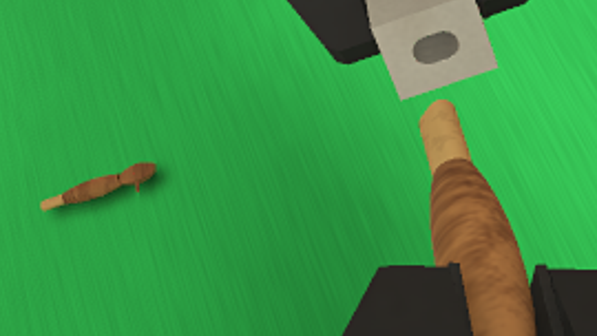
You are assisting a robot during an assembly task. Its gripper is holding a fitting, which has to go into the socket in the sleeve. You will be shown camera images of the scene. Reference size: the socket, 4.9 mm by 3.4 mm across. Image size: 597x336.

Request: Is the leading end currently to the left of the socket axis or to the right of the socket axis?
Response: Left

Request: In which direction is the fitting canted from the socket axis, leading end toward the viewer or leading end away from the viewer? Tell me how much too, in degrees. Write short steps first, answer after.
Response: Leading end at (436, 116)
30 mm back along its center line: (490, 306)
If it were straight, that would be at (481, 328)
The difference has a component of 19.0 px toward the viewer
At about 8.9 px/mm, that's 19.0 / 8.9 = 2.1 mm
Its rear end leans asin(2.1 / 30) = 4° that way, so its leading end points away from the viewer
=> Away, 4 degrees

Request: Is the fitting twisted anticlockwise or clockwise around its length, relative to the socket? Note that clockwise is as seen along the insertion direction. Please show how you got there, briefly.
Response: Across its leading end, its midline runs from (424, 132) to (449, 100)
Matched to the socket, that would run from (416, 123) to (456, 109)
So it's rolled about 37° anticlockwise
=> Anticlockwise

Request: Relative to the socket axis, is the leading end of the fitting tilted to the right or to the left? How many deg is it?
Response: Left, 2 degrees

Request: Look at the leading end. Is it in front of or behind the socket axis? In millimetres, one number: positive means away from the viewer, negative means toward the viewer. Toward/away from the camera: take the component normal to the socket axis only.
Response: 2.3
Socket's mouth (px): (435, 48)
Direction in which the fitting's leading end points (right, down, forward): [0.06, -0.56, 0.83]
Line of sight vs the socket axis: 32 degrees
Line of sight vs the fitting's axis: 31 degrees
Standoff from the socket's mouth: 8.8 mm
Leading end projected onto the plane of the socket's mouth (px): (426, 69)
